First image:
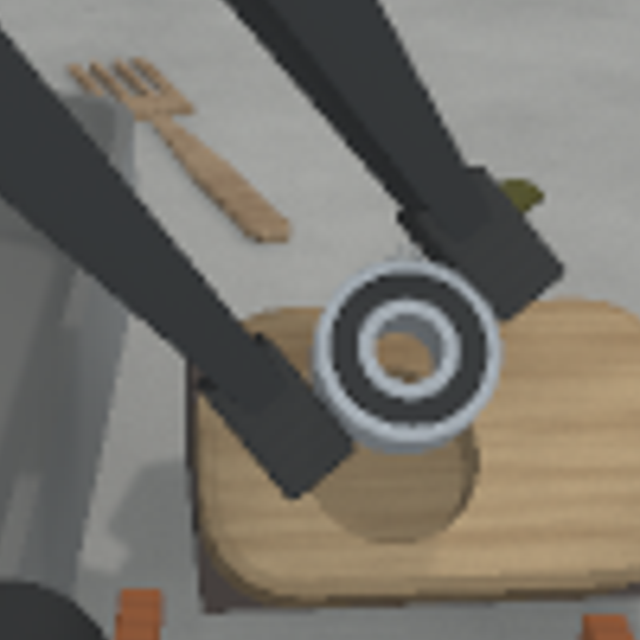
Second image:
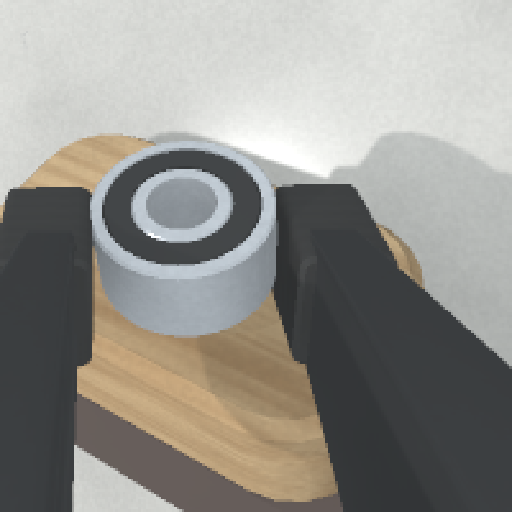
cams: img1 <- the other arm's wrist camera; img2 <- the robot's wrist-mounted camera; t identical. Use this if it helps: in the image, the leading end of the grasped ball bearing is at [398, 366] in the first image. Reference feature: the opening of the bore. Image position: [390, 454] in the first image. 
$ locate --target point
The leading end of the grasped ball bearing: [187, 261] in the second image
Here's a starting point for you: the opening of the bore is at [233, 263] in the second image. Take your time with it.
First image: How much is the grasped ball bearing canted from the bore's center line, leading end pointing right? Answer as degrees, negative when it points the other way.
2
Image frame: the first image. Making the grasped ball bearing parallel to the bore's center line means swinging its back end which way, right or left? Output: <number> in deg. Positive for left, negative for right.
-2
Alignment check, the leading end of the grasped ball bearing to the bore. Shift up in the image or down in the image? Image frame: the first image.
Down
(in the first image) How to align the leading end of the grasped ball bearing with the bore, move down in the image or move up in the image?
Down
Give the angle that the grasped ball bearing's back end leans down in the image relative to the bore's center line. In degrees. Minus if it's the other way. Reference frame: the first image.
2
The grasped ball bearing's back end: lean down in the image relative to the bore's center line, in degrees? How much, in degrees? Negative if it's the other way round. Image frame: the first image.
2
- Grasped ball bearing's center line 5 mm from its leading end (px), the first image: [403, 356]
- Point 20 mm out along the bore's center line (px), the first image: [418, 419]
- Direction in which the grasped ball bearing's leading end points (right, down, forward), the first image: [0.02, 0.32, 0.95]
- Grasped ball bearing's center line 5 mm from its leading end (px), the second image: [184, 232]
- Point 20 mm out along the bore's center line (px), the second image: [217, 146]
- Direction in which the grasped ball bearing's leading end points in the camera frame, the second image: [0.11, 0.77, 0.63]
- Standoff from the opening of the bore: 9.1 mm
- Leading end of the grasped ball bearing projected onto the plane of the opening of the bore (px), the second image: [196, 311]
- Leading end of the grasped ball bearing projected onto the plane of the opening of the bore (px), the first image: [386, 383]
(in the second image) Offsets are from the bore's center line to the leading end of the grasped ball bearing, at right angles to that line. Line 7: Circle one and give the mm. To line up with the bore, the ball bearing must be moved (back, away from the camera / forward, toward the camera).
Back, away from the camera, 6.4 mm
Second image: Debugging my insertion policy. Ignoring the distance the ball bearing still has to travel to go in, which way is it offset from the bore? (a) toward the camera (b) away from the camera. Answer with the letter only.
a
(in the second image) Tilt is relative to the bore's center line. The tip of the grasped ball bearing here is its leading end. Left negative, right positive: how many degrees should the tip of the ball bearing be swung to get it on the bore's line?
3°
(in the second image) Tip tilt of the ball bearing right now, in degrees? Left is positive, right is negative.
+3°
